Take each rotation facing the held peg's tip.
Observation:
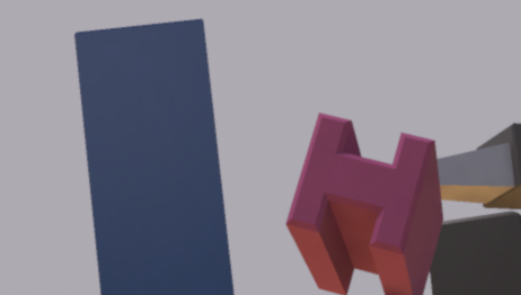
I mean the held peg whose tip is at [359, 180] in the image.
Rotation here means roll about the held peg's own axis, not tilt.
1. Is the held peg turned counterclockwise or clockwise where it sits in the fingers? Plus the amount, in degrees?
20 degrees clockwise
